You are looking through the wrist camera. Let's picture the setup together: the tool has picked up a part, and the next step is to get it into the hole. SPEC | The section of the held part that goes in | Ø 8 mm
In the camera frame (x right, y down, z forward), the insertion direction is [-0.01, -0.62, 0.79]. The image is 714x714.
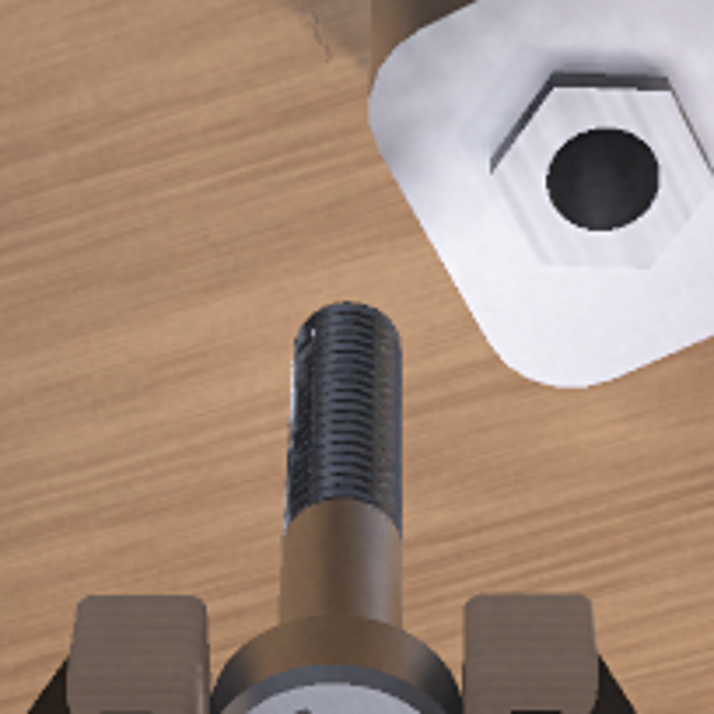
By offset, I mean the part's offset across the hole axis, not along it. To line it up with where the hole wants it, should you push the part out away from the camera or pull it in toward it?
Pull in
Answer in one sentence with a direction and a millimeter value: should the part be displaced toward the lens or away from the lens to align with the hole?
It should be displaced 7 mm toward the lens.
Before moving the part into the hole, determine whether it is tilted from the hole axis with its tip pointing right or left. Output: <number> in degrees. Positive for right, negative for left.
0
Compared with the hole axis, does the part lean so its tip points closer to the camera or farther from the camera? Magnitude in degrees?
1 degree closer
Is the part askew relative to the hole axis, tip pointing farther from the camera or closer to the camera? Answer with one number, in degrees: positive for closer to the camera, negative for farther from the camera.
1
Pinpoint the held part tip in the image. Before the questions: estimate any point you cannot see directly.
(348, 346)
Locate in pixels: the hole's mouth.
(603, 180)
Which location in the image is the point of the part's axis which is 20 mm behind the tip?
(343, 503)
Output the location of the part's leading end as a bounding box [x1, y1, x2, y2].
[295, 300, 401, 391]
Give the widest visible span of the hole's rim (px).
115
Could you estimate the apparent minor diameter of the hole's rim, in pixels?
102
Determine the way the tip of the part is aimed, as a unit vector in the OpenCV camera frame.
[0.00, -0.62, 0.78]
